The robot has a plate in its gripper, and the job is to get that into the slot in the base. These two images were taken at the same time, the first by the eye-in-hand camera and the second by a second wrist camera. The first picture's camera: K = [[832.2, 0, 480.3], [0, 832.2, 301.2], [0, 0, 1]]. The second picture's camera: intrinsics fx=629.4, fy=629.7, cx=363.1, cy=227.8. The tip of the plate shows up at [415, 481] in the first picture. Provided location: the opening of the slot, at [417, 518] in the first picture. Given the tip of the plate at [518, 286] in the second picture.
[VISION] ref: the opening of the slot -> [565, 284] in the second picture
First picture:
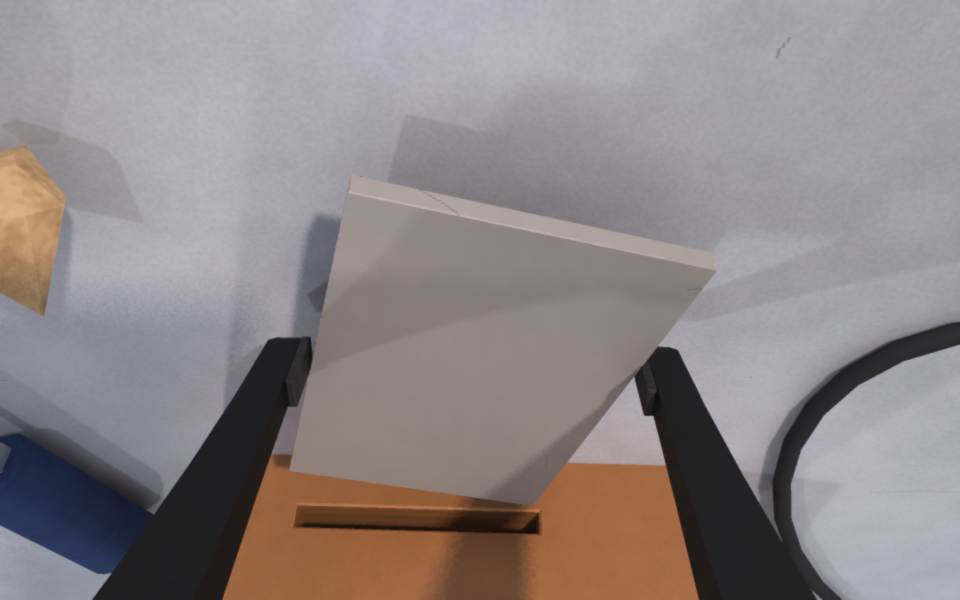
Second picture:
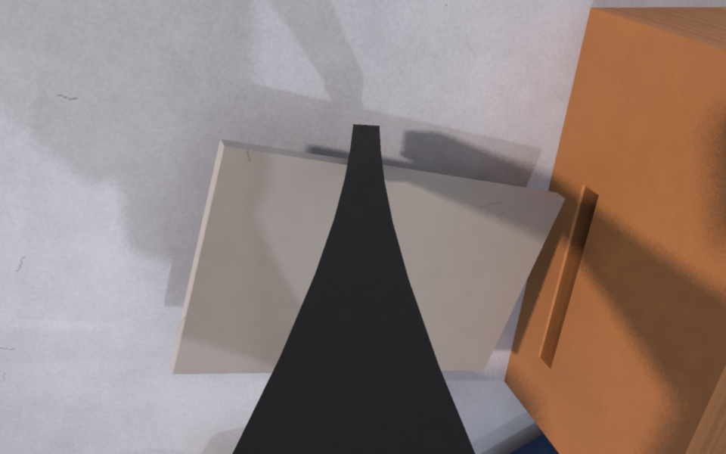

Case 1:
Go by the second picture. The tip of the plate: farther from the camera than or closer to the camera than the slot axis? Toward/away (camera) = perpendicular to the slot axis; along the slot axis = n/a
farther

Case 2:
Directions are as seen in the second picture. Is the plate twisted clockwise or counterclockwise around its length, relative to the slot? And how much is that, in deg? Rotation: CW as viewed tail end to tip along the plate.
0.0°

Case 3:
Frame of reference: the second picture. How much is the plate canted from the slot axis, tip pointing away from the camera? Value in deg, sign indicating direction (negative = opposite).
+10.5

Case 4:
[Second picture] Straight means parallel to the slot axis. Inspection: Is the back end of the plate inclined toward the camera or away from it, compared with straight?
The back end is inclined 10.5° toward the camera.

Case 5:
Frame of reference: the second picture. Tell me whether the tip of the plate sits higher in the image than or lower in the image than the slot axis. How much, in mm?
higher, 1.6 mm

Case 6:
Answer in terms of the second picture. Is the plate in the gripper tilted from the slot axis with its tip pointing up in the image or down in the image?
down

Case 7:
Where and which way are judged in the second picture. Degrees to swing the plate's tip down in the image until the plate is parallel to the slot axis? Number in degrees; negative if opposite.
-10.1

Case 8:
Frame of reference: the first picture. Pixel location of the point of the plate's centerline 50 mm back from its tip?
[472, 364]

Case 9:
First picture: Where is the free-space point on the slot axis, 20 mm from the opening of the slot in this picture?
[413, 478]

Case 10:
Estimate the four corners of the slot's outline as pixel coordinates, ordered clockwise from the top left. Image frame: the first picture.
[296, 504], [539, 511], [539, 533], [293, 525]

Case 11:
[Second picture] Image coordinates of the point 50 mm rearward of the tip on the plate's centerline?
[356, 275]

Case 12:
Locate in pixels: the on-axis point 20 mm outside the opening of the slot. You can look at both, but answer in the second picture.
[502, 295]

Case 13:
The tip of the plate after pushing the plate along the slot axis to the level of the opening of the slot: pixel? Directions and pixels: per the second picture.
[559, 279]

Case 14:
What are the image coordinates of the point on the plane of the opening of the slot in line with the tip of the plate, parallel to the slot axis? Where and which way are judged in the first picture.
[417, 507]
